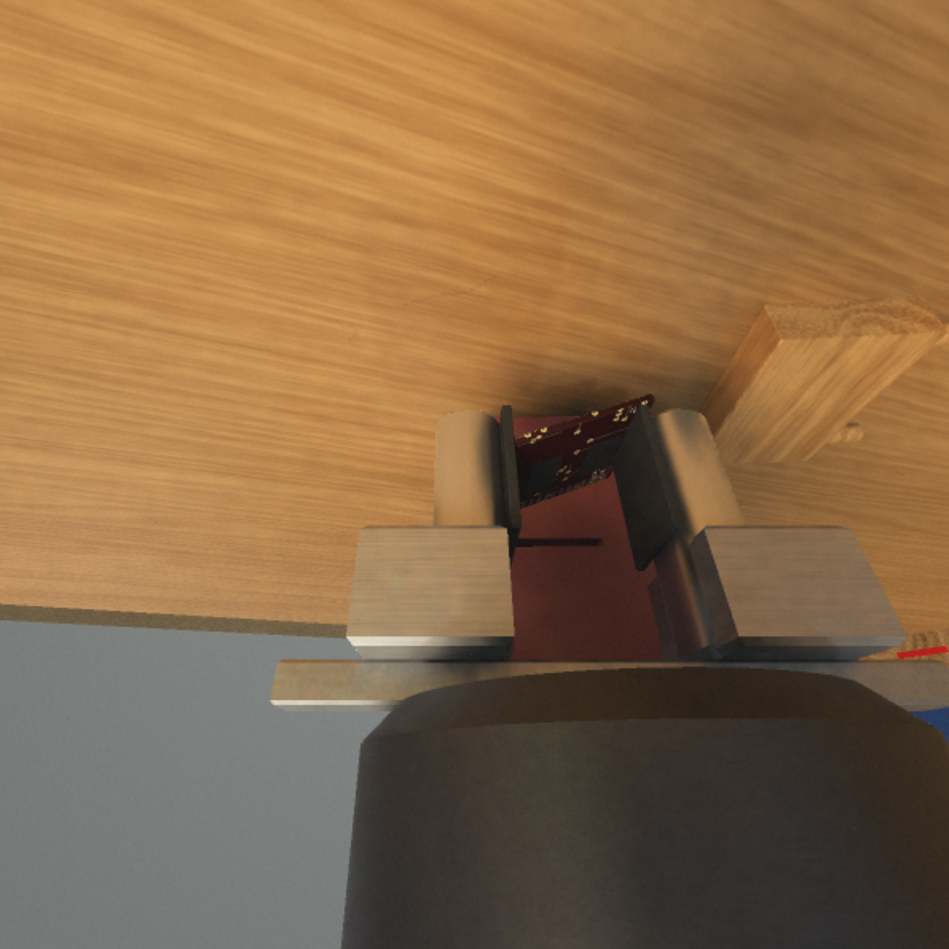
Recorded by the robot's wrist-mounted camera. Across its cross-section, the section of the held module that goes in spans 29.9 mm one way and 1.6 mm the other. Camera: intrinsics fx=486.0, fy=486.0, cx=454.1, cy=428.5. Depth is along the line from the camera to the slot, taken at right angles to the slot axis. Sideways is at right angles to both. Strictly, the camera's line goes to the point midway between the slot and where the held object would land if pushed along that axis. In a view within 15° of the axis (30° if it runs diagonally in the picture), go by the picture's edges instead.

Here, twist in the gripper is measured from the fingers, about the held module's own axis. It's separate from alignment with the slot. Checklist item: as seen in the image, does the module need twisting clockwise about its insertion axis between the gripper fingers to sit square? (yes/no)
Yes

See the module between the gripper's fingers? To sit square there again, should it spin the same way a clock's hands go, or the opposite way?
It should spin the same way as a clock's hands, by 21°.

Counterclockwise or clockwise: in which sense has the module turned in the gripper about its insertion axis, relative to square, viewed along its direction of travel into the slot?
Counterclockwise

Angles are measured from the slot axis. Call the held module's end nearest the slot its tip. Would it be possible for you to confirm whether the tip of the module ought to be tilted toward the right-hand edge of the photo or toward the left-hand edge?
It ought to be tilted toward the right-hand edge.

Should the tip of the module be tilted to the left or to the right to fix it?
The tip should be tilted to the right.

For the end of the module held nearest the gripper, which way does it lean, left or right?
right

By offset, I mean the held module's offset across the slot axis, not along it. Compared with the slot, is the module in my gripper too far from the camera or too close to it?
It's too far from the camera.

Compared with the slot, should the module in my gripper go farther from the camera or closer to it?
It should go closer to the camera.

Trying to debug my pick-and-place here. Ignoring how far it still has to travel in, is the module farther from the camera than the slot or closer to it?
Farther

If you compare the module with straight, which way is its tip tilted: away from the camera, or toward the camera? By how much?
Toward the camera, 2 degrees

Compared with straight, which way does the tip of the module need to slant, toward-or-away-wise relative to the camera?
Away from the camera

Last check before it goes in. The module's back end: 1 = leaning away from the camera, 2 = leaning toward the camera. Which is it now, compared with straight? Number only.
1

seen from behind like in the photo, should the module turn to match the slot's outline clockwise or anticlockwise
clockwise

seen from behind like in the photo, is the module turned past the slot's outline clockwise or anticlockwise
anticlockwise
